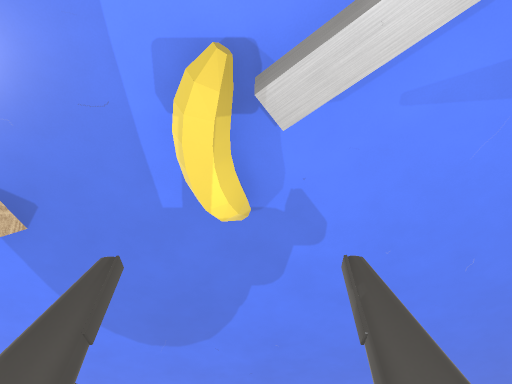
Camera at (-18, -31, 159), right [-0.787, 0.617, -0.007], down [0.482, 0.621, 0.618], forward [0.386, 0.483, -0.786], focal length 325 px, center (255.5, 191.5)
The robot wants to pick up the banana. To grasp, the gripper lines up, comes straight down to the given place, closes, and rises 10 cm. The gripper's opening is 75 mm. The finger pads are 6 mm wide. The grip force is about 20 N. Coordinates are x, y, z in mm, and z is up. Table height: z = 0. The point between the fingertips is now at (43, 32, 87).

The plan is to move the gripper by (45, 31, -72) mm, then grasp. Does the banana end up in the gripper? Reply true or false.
false

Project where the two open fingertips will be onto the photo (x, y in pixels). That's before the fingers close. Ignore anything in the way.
(155, 224) and (277, 224)

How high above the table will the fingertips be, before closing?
15 mm

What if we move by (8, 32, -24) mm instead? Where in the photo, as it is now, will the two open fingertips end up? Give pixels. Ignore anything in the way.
(184, 263) and (349, 263)

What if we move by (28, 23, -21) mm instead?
(140, 275) and (303, 275)
